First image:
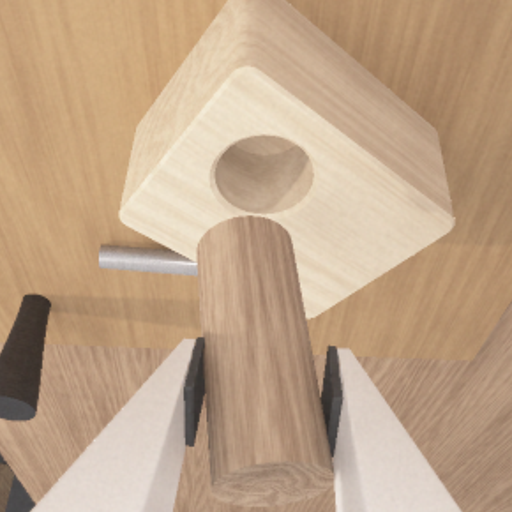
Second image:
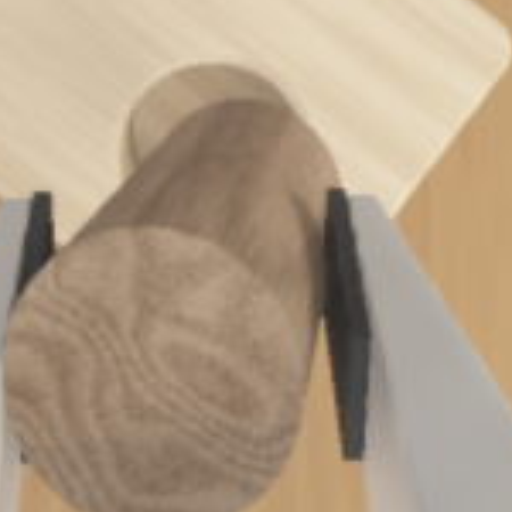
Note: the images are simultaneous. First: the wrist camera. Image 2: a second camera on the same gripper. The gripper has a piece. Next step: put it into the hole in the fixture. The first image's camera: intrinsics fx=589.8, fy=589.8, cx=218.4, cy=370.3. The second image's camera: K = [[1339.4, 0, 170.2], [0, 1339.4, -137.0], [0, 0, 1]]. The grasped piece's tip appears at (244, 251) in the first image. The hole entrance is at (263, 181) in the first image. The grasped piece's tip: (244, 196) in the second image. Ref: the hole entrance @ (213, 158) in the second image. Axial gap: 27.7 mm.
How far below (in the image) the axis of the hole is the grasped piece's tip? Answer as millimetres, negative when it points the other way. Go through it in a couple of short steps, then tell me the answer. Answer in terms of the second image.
Tip at (244, 196), hole at (213, 158)
Gap along the axis ≈ 27.7 mm
Pushed straight in, it lands at (243, 156)
Its miss has a component of 1.8 px toward the top of the picture
Scale that way ≈ 6.48 px/mm
Offset = 1.8 / 6.48 = 0.3 mm
Answer: -0.3
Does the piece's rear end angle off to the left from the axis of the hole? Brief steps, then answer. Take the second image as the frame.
Tip at (244, 196)
50 mm back along its center line: (183, 316)
If it were straight, that would be at (249, 308)
The difference has a component of 66.1 px to the left
At about 10.27 px/mm, that's 66.1 / 10.27 = 6.4 mm
Its rear end leans asin(6.4 / 50) = 7° that way, so its tip points to the right
Answer: Yes
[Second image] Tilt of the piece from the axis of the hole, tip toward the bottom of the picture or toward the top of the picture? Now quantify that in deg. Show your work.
Tip at (244, 196)
50 mm back along its center line: (183, 316)
If it were straight, that would be at (249, 308)
The difference has a component of 9.5 px toward the bottom of the picture
At about 10.35 px/mm, that's 9.5 / 10.35 = 0.9 mm
Its rear end leans asin(0.9 / 50) = 1° that way, so its tip points toward the top of the picture
Answer: 1° up
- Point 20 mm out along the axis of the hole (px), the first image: (262, 231)
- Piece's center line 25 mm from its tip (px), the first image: (253, 325)
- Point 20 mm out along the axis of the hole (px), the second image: (211, 185)
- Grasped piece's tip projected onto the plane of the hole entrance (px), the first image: (248, 181)
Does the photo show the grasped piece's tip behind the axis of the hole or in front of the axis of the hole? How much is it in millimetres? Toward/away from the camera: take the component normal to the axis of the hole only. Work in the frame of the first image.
0.3 mm behind
